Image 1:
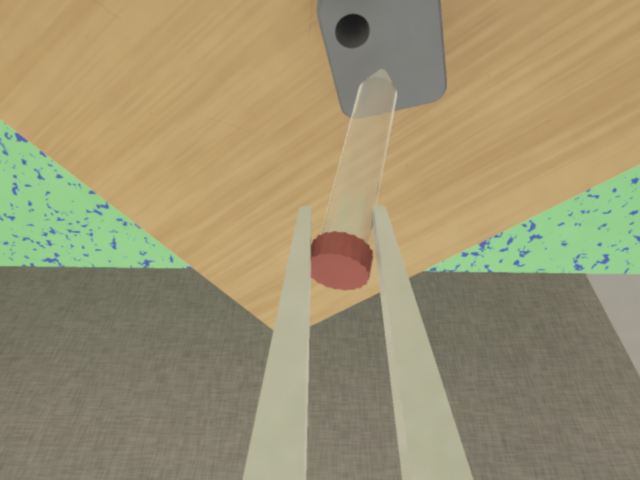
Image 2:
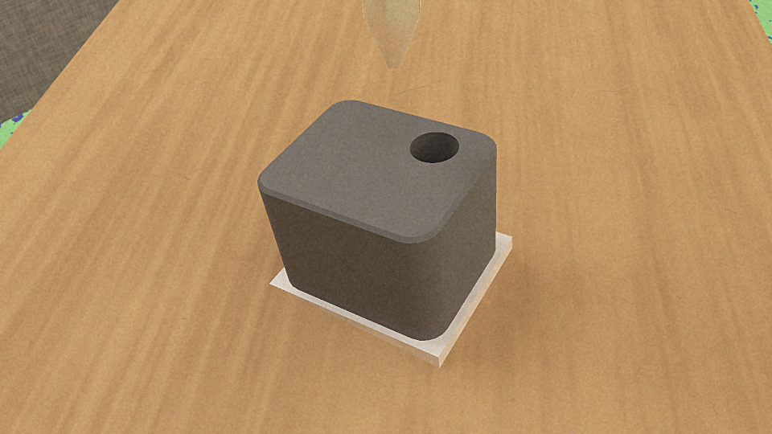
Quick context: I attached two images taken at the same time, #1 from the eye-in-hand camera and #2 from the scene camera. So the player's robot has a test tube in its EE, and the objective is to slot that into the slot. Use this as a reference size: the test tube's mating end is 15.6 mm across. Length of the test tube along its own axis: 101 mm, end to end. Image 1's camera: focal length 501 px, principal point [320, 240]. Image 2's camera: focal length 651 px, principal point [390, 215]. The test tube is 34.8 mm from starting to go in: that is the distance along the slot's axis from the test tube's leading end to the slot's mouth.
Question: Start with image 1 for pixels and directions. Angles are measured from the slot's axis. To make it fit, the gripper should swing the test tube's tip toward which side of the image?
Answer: Left
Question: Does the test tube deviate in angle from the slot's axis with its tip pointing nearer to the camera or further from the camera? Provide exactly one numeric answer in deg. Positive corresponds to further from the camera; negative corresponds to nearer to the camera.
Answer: -5
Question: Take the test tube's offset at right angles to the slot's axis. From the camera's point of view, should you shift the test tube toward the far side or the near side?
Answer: The near side
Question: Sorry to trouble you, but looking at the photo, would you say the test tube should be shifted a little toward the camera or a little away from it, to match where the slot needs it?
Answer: toward
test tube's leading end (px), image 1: [382, 73]
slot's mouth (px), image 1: [352, 31]
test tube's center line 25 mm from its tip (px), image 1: [373, 111]
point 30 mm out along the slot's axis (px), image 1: [355, 62]
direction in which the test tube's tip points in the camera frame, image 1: [0.21, -0.78, 0.59]
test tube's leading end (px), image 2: [394, 66]
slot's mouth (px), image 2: [434, 147]
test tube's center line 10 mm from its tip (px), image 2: [392, 30]
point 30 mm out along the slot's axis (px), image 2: [428, 66]
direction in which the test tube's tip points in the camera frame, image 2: [0.05, 0.86, 0.51]
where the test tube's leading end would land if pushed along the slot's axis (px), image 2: [405, 161]
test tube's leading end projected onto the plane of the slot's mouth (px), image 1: [375, 36]
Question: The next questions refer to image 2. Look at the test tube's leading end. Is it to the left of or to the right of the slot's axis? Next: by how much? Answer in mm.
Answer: 9.8 mm left
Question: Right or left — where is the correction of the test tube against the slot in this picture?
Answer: Right
